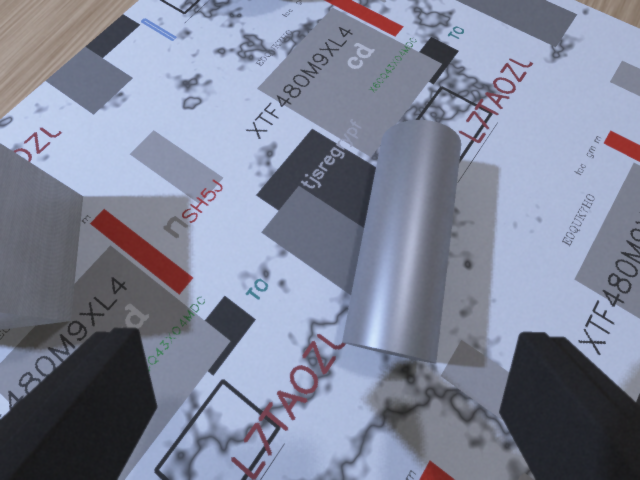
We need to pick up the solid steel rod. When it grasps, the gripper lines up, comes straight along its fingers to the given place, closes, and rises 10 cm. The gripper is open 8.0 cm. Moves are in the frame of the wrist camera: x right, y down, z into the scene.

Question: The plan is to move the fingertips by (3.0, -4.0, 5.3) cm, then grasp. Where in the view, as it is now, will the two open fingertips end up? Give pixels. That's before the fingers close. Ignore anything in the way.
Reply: (298, 212) and (511, 213)

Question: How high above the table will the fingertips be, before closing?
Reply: 3.4 cm

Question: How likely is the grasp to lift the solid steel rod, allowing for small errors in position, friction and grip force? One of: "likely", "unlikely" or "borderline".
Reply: unlikely

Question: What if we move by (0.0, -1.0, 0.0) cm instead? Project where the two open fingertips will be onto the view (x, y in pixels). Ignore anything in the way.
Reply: (149, 326) and (507, 330)
